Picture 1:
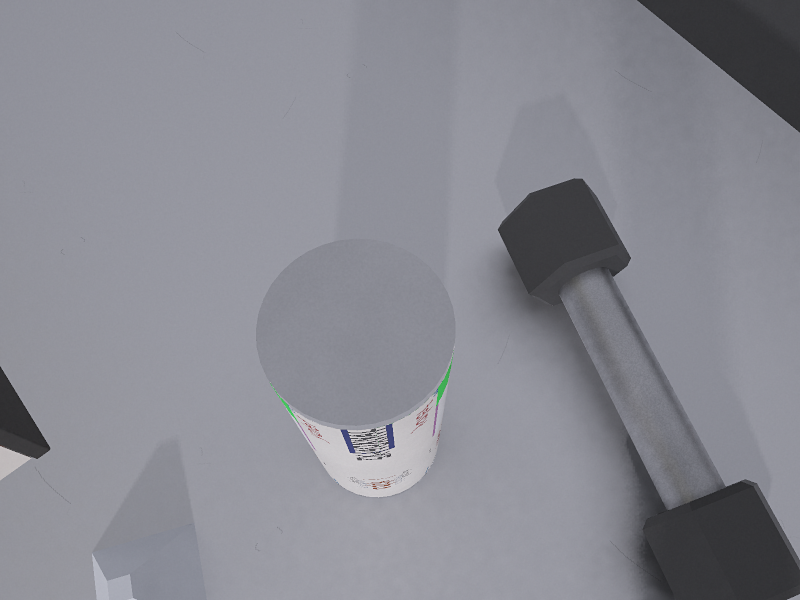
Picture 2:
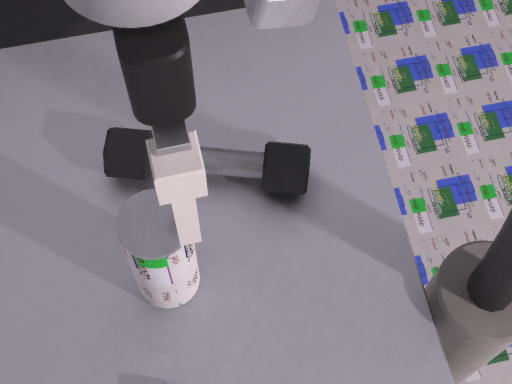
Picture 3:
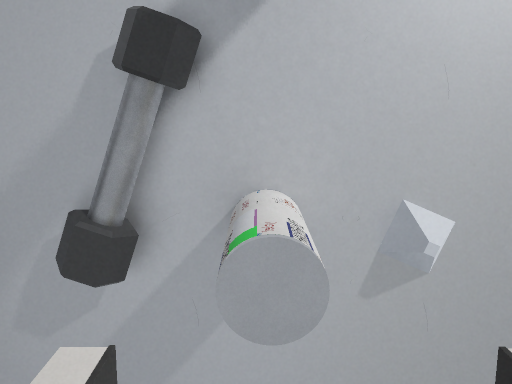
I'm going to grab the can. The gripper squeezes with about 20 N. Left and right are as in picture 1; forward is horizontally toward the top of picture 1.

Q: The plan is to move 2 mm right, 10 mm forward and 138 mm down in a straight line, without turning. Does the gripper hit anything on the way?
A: No.
